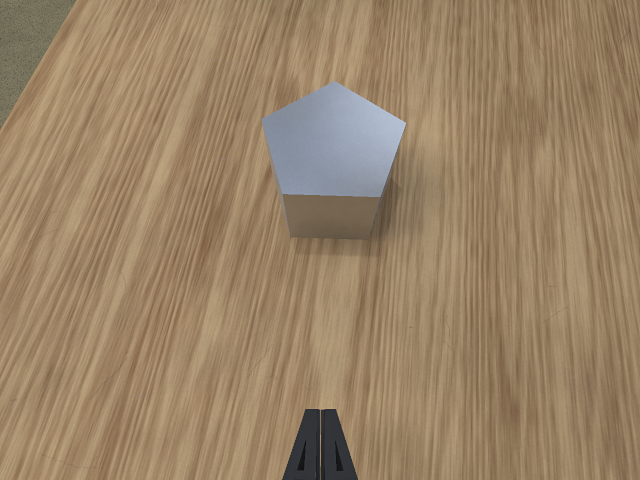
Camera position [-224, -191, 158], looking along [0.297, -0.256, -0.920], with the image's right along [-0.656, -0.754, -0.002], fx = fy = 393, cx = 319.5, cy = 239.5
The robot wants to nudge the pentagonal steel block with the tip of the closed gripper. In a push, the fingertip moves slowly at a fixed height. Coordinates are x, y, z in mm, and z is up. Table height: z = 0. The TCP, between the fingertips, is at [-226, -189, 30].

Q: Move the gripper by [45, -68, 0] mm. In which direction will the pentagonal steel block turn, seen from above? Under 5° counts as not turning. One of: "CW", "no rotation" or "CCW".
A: CCW

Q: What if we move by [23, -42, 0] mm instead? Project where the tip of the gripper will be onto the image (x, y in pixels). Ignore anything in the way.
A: [370, 272]

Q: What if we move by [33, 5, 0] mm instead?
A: [239, 342]

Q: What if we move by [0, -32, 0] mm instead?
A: [397, 343]

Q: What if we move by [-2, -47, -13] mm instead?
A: [422, 326]

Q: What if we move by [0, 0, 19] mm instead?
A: [320, 418]
